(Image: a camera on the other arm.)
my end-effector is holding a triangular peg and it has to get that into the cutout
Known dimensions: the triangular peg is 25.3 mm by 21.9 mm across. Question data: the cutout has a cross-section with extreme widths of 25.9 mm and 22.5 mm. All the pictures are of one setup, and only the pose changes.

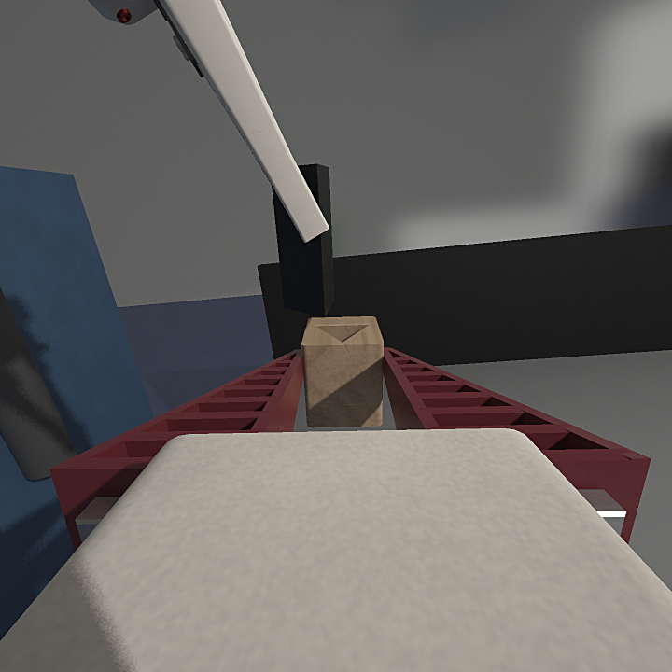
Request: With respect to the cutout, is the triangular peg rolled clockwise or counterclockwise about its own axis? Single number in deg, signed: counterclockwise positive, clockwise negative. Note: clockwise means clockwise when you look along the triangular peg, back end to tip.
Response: 21

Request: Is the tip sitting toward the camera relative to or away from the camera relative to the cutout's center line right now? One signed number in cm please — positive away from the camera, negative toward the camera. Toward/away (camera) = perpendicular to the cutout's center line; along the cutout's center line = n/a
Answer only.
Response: 0.5
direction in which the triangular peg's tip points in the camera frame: [0.04, 0.92, 0.40]

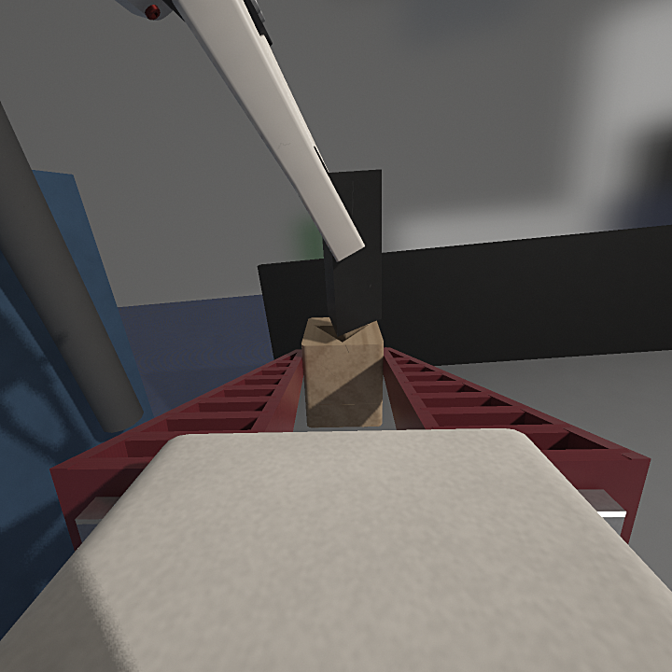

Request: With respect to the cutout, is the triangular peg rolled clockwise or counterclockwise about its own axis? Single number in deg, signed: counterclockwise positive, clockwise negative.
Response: -20

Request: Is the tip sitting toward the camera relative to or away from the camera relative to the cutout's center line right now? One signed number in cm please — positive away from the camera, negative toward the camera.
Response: -0.7
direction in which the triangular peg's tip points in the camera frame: [0.06, 0.90, 0.43]
